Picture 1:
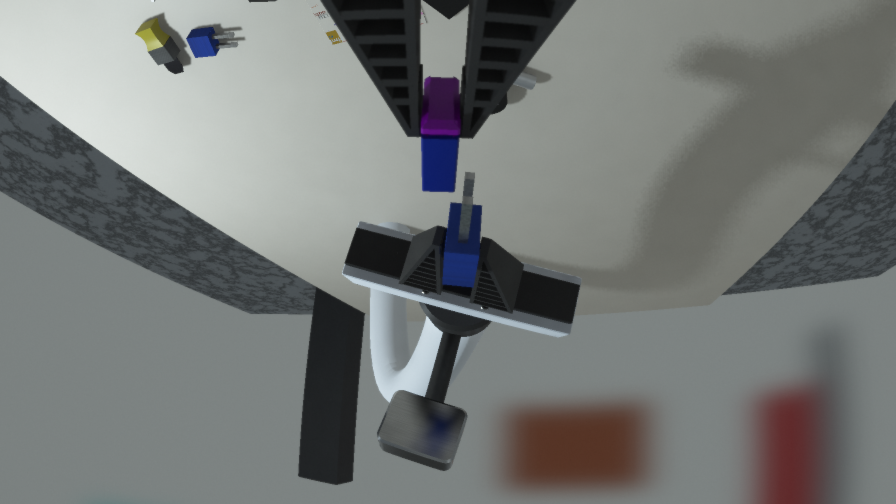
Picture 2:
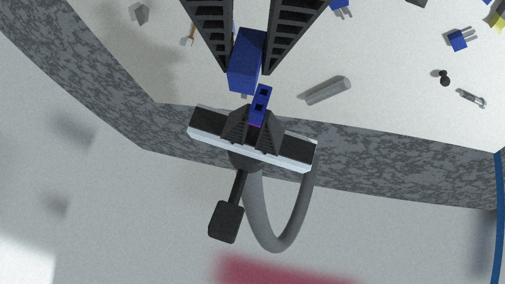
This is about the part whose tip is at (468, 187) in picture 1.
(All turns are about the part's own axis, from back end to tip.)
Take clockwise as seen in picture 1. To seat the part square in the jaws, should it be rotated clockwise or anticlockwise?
Clockwise

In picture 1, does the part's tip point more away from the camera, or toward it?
Toward

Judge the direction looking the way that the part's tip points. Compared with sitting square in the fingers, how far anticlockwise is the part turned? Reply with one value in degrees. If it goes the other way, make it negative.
-9.5
